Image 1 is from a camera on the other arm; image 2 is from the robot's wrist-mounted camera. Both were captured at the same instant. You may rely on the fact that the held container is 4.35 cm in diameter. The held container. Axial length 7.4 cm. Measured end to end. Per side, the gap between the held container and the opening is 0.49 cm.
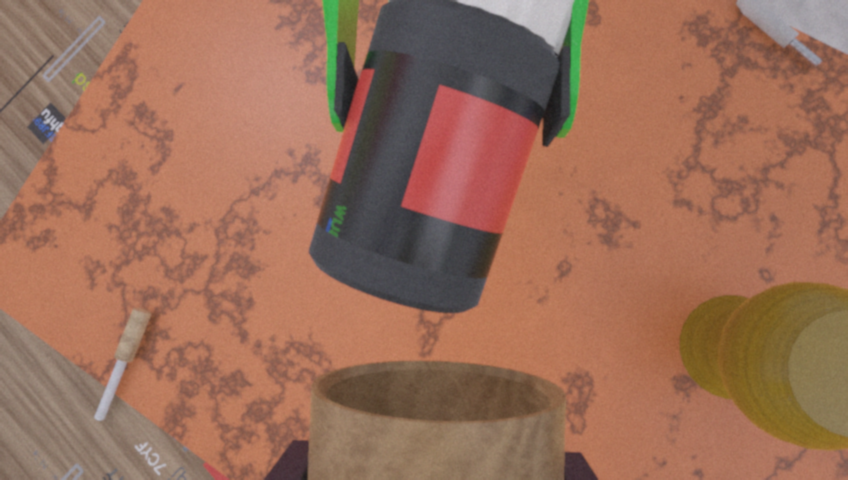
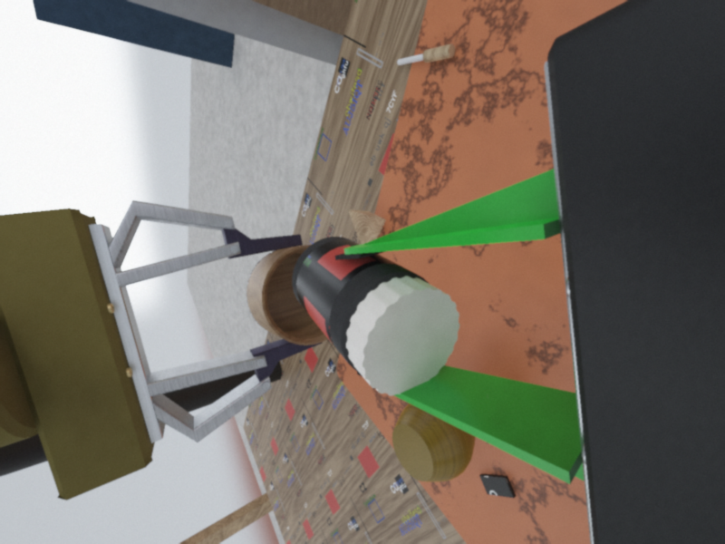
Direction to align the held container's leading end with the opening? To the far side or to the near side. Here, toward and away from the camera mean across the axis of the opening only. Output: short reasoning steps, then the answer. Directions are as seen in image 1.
Image 1: leading end at (392, 282), opening at (437, 384)
Image 2: leading end at (330, 275), opening at (311, 295)
Let g be the gap along the axis, d the offset away from image 1's camera, and s the offset to the right in image 1
s ≈ -11.9 mm
In image 1 it looks 24.1 mm out along the axis: 0.97 g + 0.23 d + 0.01 s = 24.1
In image 2 it looks 8.1 mm out along the axis: 0.43 g + 0.81 d + 0.39 s = 8.1
Solving: g = 24.3 mm, d = 2.8 mm
So: Near side
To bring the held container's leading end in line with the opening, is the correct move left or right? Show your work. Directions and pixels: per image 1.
Leading end at (392, 282), opening at (437, 384)
Gap along the axis ≈ 24.2 mm
Pushed straight in, it lands at (389, 380)
Its miss has a component of 48.8 px left
Scale that way ≈ 4.11 px/mm
Offset = 48.8 / 4.11 = 11.9 mm
So: Right
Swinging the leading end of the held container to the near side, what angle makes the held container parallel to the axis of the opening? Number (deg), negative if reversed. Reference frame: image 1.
9
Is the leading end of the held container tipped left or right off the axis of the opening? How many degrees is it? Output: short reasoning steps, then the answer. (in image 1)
Leading end at (392, 282)
50 mm back along its center line: (455, 83)
If it were straight, that would be at (399, 80)
The difference has a component of 56.5 px right
At about 4.13 px/mm, that's 56.5 / 4.13 = 13.7 mm
Its rear end leans asin(13.7 / 50) = 16° that way, so its leading end points left
So: 16° left
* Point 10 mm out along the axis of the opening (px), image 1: (439, 343)
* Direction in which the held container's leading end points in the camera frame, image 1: [-0.31, 0.94, 0.12]
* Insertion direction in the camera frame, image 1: [-0.03, 1.00, -0.02]
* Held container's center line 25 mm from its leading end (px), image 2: (351, 292)
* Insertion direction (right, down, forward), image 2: [-0.56, -0.01, 0.83]
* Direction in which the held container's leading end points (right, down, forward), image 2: [-0.47, -0.31, 0.82]
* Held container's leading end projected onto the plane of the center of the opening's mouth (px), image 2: (311, 274)
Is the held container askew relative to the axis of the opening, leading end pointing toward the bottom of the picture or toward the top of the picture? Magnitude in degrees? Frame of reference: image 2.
18° up
